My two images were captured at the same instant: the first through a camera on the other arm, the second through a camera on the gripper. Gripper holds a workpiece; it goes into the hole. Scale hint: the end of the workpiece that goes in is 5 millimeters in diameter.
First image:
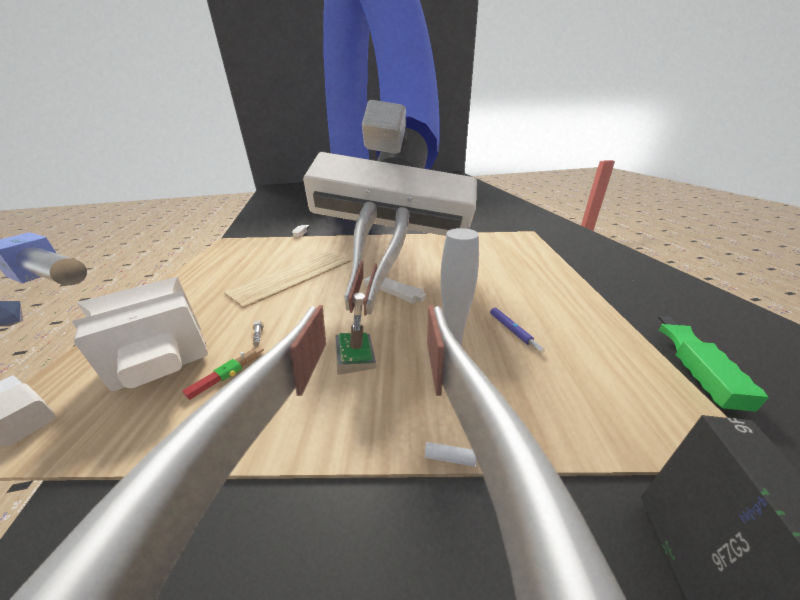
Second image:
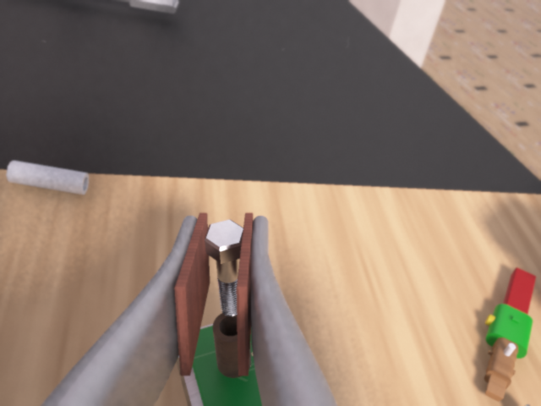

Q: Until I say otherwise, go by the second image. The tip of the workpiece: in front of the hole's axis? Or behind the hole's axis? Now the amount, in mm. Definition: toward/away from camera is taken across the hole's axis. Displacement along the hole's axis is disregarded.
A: 4 mm behind
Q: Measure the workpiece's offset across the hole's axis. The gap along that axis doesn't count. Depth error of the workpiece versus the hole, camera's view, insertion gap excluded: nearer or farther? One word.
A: farther
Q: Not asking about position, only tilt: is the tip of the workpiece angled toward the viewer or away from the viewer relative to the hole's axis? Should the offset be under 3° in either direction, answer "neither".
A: neither
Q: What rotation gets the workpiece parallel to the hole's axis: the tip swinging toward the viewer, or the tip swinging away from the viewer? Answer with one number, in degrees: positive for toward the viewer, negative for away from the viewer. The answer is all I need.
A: 0.2
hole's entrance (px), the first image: (357, 327)
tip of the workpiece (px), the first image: (356, 328)
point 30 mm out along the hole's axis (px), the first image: (360, 289)
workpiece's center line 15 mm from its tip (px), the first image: (358, 310)
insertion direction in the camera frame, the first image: [-0.14, 0.86, 0.49]
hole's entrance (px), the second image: (231, 326)
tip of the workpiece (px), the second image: (231, 308)
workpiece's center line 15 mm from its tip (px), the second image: (227, 267)
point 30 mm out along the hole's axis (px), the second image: (223, 238)
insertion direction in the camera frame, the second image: [0.00, 0.72, 0.69]
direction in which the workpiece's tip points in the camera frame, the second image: [0.00, 0.72, 0.69]
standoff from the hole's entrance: 1 mm
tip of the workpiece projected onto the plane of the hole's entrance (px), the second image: (231, 311)
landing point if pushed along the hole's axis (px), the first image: (356, 330)
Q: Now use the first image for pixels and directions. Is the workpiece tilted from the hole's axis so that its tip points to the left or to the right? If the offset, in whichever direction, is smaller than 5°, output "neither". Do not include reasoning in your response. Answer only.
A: neither
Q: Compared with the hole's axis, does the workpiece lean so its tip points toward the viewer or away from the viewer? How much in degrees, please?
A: 0.2° toward
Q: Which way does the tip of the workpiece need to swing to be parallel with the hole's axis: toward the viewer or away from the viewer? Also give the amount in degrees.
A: 0.2° away
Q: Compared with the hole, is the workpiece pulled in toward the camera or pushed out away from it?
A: Pulled in
